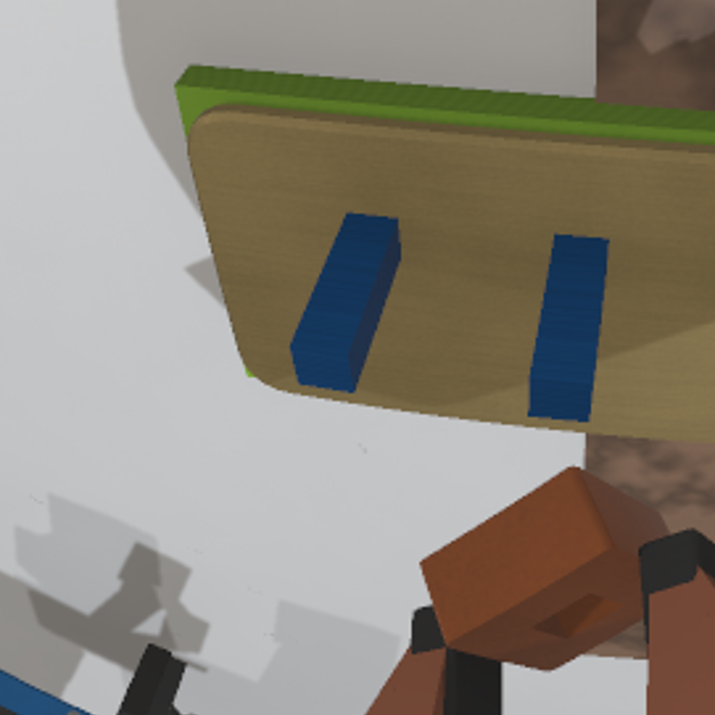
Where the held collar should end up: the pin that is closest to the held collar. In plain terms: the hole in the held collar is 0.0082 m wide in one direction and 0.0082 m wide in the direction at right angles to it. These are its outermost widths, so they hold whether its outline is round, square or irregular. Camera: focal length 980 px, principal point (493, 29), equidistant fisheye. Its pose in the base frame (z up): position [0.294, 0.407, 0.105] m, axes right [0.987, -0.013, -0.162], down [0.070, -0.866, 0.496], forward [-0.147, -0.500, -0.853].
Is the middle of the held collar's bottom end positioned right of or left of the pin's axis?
Right
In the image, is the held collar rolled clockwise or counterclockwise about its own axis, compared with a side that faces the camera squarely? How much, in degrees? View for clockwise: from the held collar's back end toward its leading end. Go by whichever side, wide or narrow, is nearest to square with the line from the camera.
Counterclockwise, 22.8°
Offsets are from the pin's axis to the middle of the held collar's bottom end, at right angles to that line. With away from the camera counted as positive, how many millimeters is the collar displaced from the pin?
6.9 mm
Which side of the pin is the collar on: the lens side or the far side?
the far side
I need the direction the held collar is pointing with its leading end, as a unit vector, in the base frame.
[-0.45, 0.02, -0.89]
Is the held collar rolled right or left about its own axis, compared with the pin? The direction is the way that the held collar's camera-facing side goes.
Left
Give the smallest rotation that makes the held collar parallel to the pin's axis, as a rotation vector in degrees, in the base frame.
[-1, -27, 0]
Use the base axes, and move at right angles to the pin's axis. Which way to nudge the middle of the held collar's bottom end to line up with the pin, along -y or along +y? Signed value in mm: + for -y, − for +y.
-6.9
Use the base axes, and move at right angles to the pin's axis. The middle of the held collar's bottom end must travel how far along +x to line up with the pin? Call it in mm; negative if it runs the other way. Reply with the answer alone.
-0.3
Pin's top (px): (559, 401)
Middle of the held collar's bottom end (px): (544, 538)
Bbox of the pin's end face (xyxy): [528, 378, 592, 422]
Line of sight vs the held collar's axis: 63.1°
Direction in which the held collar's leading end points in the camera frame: [-0.30, -0.49, 0.82]
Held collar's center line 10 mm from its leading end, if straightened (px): (532, 611)
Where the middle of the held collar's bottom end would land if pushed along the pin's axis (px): (560, 433)
